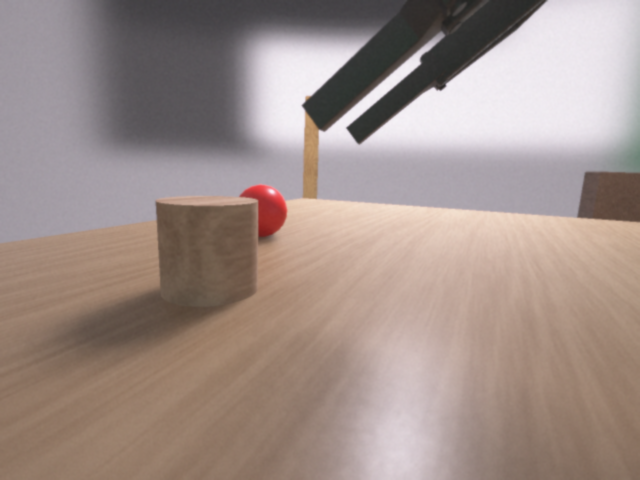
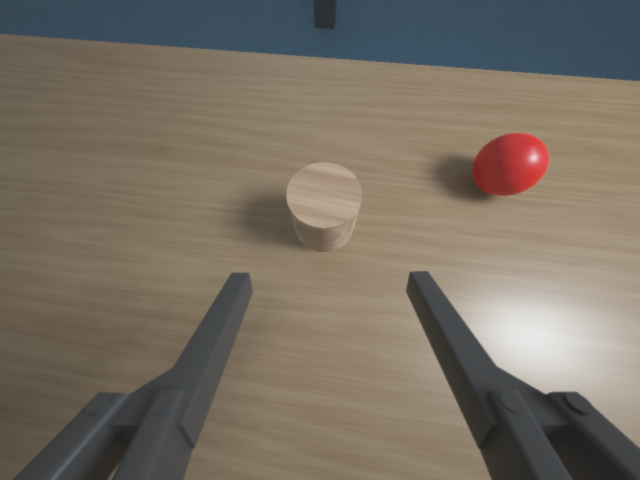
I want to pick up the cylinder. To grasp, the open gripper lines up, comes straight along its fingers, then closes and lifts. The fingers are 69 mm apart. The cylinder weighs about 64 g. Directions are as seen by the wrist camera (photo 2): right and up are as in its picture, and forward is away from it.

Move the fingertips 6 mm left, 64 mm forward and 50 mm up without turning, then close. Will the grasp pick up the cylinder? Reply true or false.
true
